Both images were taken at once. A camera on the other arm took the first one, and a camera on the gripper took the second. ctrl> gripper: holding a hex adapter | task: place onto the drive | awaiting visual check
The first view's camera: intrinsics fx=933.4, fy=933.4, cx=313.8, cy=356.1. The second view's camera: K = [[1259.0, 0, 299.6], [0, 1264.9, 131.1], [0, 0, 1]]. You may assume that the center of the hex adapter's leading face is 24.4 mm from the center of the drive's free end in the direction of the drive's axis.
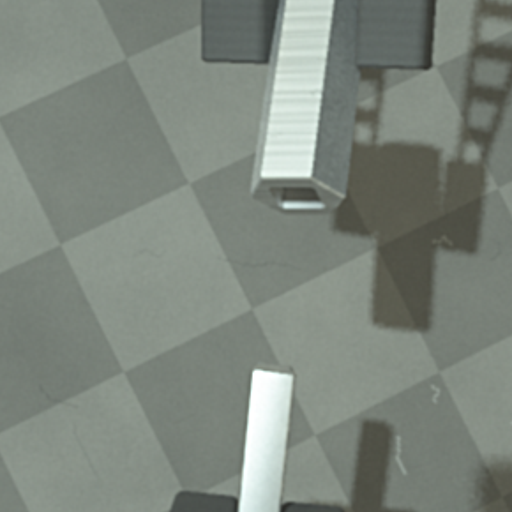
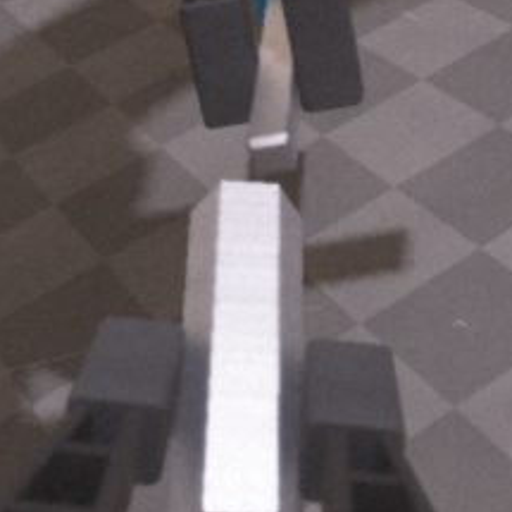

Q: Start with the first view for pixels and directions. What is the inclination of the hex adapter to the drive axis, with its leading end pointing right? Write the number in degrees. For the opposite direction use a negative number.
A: -1
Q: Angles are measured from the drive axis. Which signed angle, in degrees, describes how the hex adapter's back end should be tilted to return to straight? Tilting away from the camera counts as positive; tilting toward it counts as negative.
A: -18°
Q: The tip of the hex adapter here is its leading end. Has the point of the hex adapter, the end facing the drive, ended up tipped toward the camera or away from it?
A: Toward the camera
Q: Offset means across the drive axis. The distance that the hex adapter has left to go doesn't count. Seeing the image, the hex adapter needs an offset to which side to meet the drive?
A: The left
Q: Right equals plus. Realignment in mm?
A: -0.6 mm
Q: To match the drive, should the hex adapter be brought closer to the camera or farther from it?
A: Farther
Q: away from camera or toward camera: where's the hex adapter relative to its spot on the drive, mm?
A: toward camera, 5.8 mm
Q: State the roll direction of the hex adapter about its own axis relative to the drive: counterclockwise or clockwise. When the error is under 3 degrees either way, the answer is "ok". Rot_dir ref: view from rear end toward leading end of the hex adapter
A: clockwise
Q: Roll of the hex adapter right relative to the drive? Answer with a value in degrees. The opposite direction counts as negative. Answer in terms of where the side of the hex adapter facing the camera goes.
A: -17
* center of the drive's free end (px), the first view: (274, 365)
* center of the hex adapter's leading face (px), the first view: (296, 197)
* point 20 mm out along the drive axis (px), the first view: (289, 231)
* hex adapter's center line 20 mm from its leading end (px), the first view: (313, 73)
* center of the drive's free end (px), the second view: (271, 158)
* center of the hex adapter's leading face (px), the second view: (246, 213)
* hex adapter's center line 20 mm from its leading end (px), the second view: (242, 344)
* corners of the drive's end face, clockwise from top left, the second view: (249, 145), (285, 140), (292, 171), (257, 176)
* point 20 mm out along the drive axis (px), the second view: (263, 232)
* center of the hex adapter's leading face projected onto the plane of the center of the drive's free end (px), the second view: (258, 124)
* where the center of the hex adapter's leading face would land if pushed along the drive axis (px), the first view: (278, 368)
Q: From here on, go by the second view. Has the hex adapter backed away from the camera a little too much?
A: No
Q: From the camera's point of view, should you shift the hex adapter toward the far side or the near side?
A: The far side
